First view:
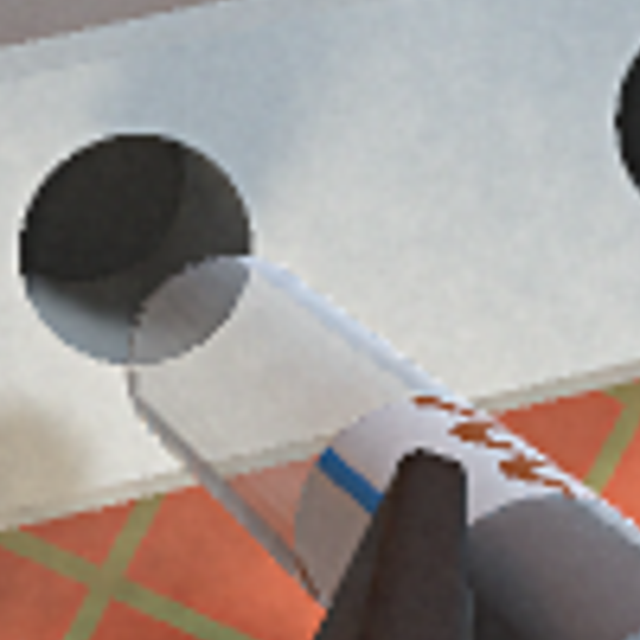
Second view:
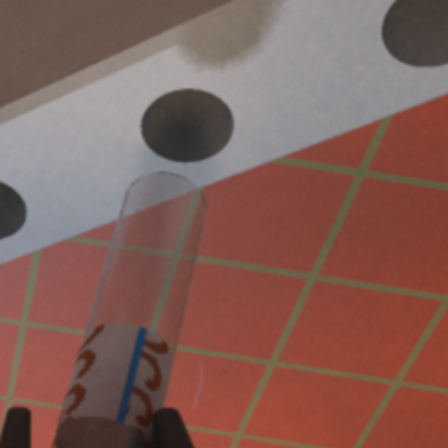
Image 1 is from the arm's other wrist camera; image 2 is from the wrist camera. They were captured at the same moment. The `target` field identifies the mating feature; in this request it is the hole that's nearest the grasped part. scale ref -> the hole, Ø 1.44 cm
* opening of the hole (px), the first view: (136, 250)
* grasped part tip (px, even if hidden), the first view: (224, 355)
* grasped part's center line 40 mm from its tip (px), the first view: (495, 590)
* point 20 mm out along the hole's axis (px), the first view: (187, 316)
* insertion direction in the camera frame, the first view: [-0.19, -0.22, 0.96]
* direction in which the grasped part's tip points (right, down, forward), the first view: [-0.32, -0.26, 0.91]
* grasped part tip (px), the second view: (166, 201)
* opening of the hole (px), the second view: (187, 126)
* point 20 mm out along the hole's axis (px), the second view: (185, 214)
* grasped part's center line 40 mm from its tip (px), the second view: (111, 416)
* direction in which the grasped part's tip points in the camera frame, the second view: [0.26, -0.74, 0.62]
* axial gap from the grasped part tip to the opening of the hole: 19.1 mm
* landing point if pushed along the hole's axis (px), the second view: (169, 117)
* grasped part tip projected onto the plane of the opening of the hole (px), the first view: (172, 289)
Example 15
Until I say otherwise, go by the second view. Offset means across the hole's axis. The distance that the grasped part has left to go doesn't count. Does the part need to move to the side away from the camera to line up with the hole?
Yes
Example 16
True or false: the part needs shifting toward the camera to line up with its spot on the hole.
False
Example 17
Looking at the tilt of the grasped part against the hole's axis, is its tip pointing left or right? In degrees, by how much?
right, 8 degrees
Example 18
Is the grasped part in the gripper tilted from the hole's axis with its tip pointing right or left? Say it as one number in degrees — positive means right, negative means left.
8
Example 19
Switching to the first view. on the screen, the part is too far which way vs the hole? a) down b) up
a
